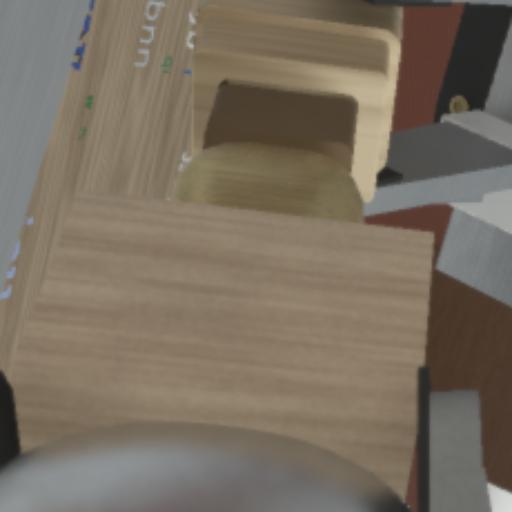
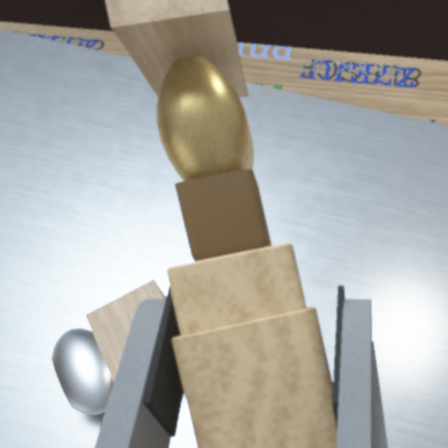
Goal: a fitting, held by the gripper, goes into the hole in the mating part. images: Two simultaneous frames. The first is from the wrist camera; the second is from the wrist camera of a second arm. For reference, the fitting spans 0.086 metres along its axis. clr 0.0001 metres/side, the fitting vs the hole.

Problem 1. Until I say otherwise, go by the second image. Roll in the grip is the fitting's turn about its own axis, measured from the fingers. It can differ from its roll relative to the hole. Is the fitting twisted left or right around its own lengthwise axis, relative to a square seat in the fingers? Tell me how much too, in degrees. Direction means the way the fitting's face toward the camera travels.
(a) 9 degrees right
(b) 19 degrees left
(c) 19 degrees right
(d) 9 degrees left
d

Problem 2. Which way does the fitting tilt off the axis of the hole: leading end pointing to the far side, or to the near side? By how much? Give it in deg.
0 degrees

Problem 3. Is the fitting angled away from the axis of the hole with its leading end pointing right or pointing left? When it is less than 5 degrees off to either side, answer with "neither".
neither

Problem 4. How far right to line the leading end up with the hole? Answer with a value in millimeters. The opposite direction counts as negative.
0.0
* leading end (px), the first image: (286, 132)
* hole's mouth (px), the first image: (286, 130)
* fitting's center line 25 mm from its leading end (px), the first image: (265, 227)
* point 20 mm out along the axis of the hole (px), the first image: (270, 204)
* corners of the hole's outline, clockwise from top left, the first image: (218, 77), (359, 95), (350, 181), (216, 164)
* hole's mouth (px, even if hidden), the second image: (236, 260)
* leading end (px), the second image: (236, 257)
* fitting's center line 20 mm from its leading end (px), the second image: (211, 150)
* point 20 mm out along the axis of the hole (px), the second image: (212, 153)
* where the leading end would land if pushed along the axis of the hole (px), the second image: (237, 260)
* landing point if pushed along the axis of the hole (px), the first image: (286, 130)
